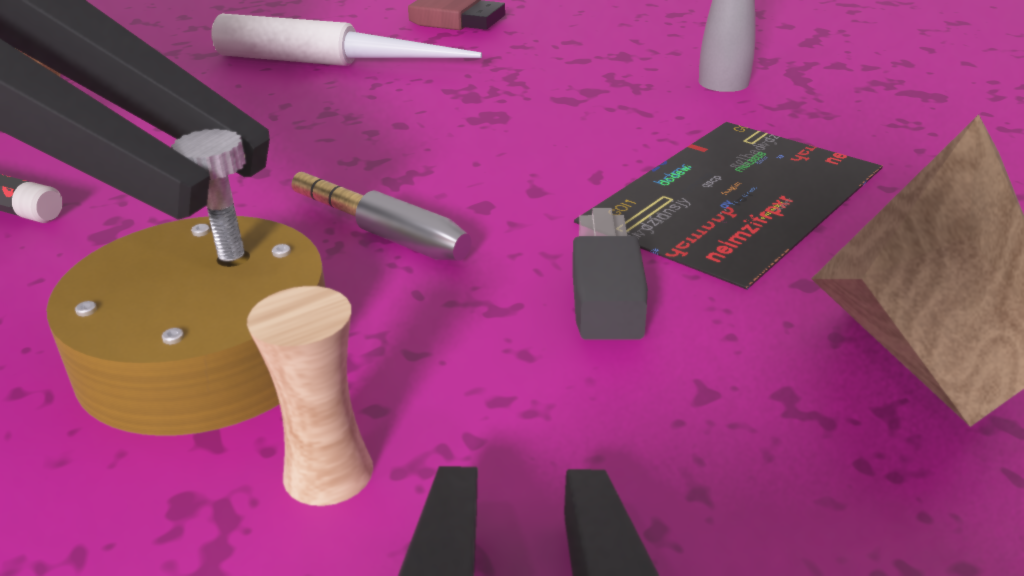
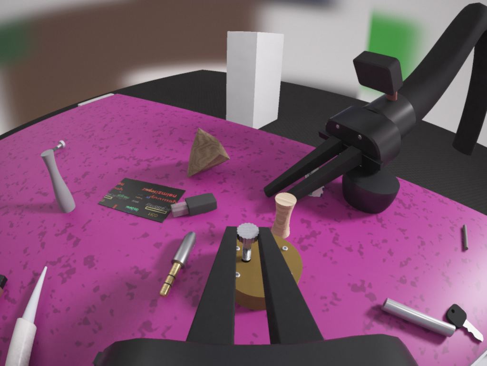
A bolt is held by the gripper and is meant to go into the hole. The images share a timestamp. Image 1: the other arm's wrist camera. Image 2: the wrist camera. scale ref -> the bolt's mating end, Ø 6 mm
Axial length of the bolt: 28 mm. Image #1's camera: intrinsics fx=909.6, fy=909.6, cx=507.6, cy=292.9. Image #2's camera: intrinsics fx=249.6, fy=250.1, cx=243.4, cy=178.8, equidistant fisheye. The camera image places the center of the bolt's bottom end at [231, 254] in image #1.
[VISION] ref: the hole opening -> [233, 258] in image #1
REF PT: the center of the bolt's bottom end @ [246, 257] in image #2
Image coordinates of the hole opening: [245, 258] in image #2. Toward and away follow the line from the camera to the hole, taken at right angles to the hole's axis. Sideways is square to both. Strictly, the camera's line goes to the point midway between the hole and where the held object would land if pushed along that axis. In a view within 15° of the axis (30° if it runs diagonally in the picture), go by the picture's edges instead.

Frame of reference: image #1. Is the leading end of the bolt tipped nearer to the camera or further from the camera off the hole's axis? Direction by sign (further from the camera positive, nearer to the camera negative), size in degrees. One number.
0
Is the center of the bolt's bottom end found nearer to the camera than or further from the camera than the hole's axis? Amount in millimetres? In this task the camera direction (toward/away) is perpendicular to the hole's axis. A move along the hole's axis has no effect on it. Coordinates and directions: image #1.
0.2 mm nearer
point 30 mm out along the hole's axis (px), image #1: [206, 136]
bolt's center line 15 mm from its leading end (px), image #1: [218, 196]
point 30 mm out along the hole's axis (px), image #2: [247, 229]
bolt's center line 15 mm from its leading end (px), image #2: [247, 243]
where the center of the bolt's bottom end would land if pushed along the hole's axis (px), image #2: [246, 258]
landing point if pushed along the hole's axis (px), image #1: [232, 258]
